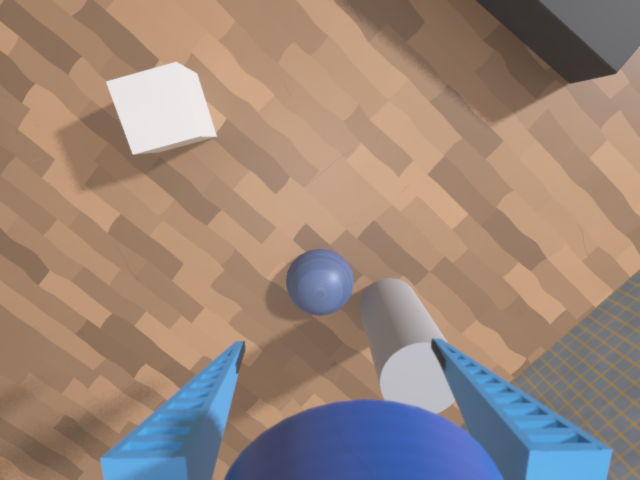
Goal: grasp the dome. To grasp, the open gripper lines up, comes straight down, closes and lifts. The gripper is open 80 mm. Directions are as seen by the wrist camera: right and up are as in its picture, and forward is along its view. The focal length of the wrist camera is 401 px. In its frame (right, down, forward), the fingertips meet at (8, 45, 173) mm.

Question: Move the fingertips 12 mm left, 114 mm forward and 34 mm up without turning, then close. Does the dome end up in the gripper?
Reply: No

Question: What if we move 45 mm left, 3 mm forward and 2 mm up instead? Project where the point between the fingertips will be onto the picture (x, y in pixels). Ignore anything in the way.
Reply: (234, 339)

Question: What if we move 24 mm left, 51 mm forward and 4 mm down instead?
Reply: (290, 328)

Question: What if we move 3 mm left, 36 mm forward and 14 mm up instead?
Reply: (330, 299)

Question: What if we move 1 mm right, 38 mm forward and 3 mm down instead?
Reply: (336, 331)

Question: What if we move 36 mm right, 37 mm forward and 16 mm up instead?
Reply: (404, 294)

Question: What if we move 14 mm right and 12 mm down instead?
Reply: (370, 372)

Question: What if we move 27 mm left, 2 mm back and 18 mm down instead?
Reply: (275, 387)

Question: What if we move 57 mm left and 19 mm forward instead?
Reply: (217, 334)
